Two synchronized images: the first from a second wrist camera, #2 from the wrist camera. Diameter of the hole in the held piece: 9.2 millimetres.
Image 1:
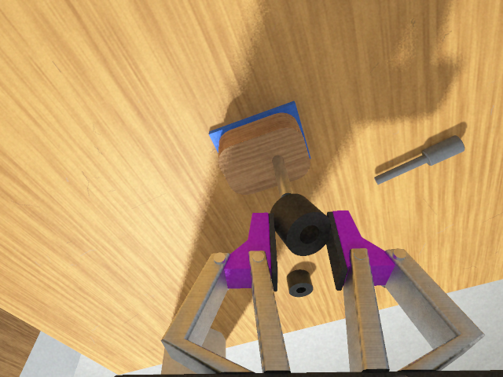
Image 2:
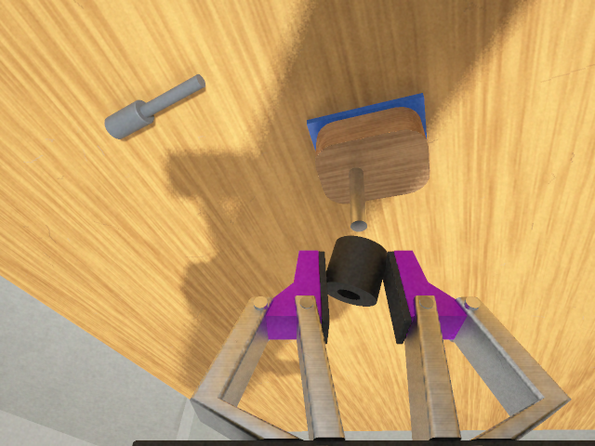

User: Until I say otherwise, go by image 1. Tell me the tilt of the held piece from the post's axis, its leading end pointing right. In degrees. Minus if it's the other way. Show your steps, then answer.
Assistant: Leading end at [290, 213]
20 mm back along its center line: [309, 234]
If it were straight, that would be at [297, 245]
The difference has a component of 13.9 px right
At about 2.32 px/mm, that's 13.9 / 2.32 = 6.0 mm
Its rear end leans asin(6.0 / 20) = 17° that way, so its leading end points left
=> -17
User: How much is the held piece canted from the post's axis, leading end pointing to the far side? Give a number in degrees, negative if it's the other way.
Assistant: 11
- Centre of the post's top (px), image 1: [287, 198]
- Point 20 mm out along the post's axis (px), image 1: [294, 225]
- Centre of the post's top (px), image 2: [358, 226]
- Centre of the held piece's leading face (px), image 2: [361, 249]
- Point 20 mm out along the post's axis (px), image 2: [360, 263]
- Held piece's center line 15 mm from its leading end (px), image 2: [352, 282]
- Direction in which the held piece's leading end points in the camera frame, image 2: [0.32, -0.84, 0.45]
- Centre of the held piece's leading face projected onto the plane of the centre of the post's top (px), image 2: [360, 227]
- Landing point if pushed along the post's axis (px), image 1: [286, 197]
